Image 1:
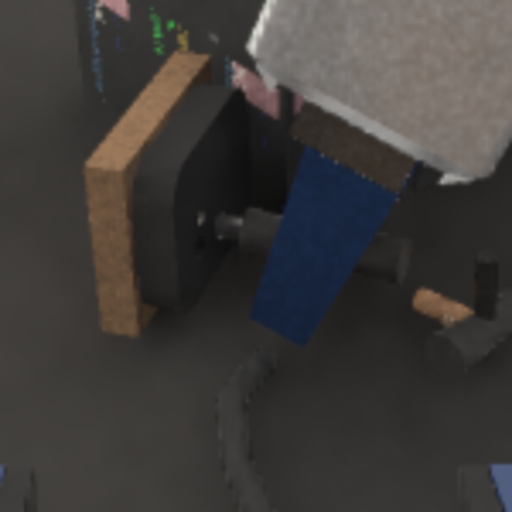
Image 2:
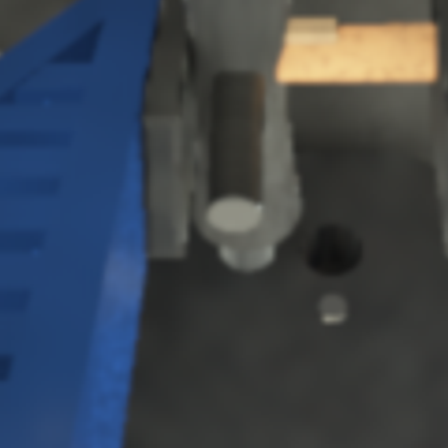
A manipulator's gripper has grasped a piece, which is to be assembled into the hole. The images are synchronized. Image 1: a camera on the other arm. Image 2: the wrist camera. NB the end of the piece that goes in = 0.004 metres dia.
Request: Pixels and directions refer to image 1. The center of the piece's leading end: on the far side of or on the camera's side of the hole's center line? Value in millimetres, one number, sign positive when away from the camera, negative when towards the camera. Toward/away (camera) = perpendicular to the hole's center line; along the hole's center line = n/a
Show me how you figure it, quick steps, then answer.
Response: Image 1: leading end at [218, 225], hole at [200, 246]
Image 2: leading end at [248, 248], hole at [332, 250]
Let g be the gap along the axis, d the offset away from image 1's camera, and s the offset downward in image 1
s ≈ -3.7 mm
In image 1 it looks 2.5 mm out along the axis: 0.95 g + 0.31 d = 2.5
In image 2 it looks -6.2 mm across the axis (right is positive): -0.81 d + 0.58 s = -6.2
Solving: g = 1.0 mm, d = 5.0 mm
Final answer: 5.0
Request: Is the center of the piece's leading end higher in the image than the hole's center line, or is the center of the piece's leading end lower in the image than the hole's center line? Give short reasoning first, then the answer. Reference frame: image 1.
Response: Leading end at [218, 225], hole at [200, 246]
Gap along the axis ≈ 1.0 mm
Pushed straight in, it lands at [212, 224]
Its miss has a component of 23.1 px up in the image
Scale that way ≈ 6.19 px/mm
Offset = 23.1 / 6.19 = 3.7 mm
Final answer: higher
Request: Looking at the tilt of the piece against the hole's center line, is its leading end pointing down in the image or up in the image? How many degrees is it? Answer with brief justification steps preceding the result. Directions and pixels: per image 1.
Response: Leading end at [218, 225]
30 mm back along its center line: [395, 259]
If it were straight, that would be at [397, 249]
The difference has a component of 10.2 px down in the image
At about 6.34 px/mm, that's 10.2 / 6.34 = 1.6 mm
Its back end leans asin(1.6 / 30) = 3° that way, so its leading end points up in the image
Final answer: up, 3 degrees
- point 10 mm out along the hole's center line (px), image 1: [259, 254]
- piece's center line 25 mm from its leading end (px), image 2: [238, 14]
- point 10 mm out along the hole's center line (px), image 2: [327, 168]
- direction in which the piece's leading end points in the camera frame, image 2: [0.01, 0.75, 0.66]
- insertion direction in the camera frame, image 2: [0.05, 0.73, 0.69]
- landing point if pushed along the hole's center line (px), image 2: [249, 256]
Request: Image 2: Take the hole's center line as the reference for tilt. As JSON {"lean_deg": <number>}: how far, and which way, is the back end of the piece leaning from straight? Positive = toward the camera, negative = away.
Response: {"lean_deg": -2}
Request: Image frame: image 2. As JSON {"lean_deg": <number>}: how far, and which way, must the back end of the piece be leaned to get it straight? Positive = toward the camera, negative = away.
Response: {"lean_deg": 2}
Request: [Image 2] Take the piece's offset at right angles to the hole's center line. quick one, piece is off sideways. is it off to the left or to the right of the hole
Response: to the left
